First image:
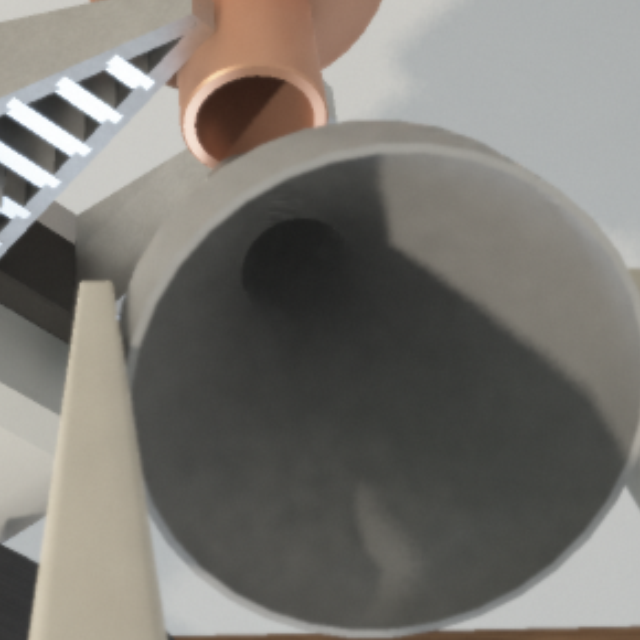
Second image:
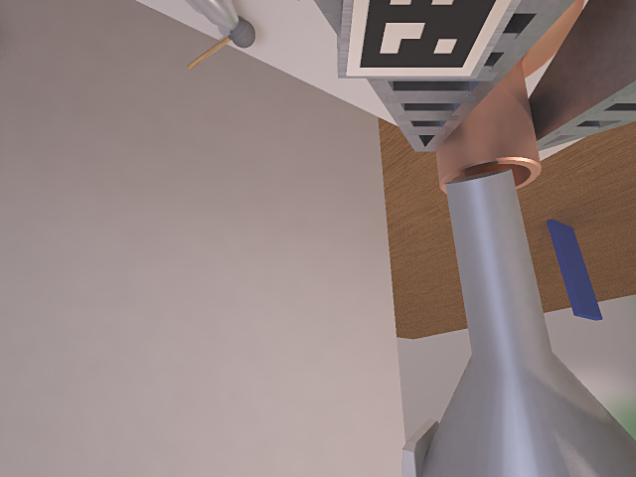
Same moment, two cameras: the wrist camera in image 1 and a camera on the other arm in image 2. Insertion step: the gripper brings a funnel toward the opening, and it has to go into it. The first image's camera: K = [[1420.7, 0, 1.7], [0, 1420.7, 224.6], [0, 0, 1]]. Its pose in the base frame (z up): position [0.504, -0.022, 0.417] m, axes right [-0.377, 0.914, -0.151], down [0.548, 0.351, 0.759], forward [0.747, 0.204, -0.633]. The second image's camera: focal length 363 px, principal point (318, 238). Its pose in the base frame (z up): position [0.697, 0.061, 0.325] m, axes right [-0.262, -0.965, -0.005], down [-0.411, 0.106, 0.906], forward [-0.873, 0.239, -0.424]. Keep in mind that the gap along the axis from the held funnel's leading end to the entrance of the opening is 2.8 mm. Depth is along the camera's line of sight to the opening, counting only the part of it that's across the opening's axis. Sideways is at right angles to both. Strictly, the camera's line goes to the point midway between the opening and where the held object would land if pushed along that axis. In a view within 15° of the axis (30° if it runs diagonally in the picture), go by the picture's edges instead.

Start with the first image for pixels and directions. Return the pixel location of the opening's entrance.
(254, 123)

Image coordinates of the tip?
(244, 194)

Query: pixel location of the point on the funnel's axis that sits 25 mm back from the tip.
(279, 245)

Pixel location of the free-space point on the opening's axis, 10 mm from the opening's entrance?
(259, 171)

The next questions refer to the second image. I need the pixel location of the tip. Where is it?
(477, 176)

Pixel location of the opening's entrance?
(488, 181)

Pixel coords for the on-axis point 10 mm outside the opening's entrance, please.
(494, 226)

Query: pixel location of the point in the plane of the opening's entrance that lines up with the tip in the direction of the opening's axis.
(475, 163)

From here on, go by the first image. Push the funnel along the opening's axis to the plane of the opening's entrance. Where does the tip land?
(243, 181)

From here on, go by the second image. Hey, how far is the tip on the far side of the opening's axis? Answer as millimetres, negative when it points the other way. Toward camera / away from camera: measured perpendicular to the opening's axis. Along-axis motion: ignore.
-10

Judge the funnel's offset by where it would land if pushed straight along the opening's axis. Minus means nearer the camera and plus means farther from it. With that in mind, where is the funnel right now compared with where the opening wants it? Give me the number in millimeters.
-10 mm

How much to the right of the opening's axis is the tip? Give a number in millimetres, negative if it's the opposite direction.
-2

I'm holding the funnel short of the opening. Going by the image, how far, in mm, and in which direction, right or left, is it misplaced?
2 mm, left

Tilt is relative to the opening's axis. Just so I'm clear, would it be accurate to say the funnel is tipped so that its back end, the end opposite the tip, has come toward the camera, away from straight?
No

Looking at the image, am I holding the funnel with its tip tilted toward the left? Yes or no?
Yes

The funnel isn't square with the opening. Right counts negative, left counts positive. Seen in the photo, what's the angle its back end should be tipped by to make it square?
2°
